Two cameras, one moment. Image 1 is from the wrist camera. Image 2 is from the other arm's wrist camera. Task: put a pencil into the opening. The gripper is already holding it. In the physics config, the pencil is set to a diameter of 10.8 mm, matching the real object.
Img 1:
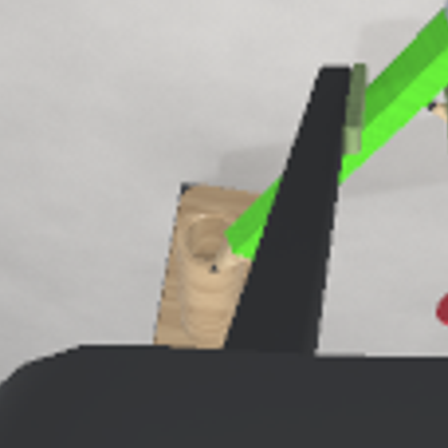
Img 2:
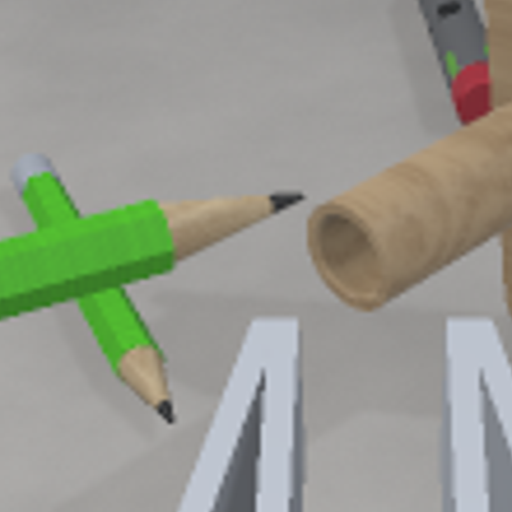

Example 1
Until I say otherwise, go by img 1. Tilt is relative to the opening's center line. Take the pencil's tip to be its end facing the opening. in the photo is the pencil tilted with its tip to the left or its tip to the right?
left
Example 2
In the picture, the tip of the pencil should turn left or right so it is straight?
right
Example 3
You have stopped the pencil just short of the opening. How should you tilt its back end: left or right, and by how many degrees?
Left, 21°
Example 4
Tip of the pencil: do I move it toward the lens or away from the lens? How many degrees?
Toward the lens, 4°
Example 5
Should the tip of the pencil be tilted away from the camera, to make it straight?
No
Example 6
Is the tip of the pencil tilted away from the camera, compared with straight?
Yes
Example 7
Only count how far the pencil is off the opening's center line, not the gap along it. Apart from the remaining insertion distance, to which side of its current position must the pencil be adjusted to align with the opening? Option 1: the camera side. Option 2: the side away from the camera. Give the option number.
2
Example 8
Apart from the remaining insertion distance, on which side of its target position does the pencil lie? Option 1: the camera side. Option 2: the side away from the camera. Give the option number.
1
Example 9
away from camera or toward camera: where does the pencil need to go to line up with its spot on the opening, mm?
away from camera, 12.7 mm
